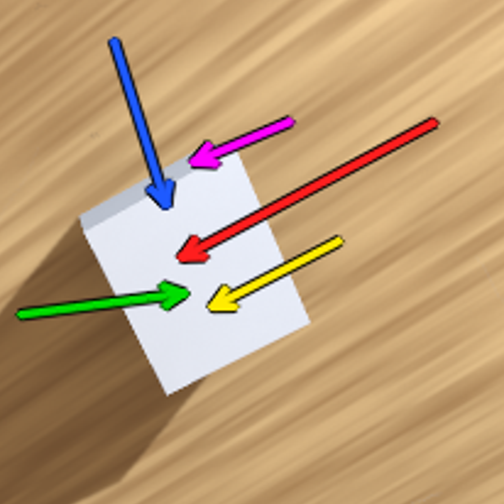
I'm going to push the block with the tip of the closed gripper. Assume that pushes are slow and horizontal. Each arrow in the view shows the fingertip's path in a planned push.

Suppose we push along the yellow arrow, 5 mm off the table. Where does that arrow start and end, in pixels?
From (338, 241) to (212, 306)

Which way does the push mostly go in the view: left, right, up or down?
left

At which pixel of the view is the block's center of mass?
(188, 266)

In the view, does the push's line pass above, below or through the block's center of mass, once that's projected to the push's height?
Below it

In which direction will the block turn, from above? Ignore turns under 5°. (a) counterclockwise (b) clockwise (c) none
b
